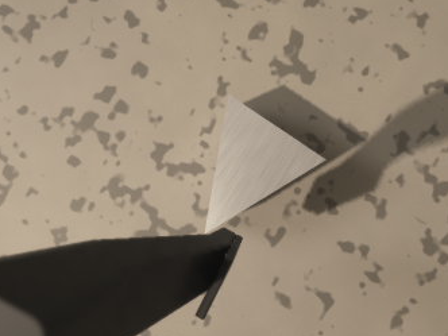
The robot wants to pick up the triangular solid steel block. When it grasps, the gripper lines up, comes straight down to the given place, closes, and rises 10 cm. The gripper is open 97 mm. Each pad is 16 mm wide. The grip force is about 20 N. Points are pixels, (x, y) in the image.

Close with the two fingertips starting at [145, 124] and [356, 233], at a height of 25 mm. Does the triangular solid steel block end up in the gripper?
Yes.
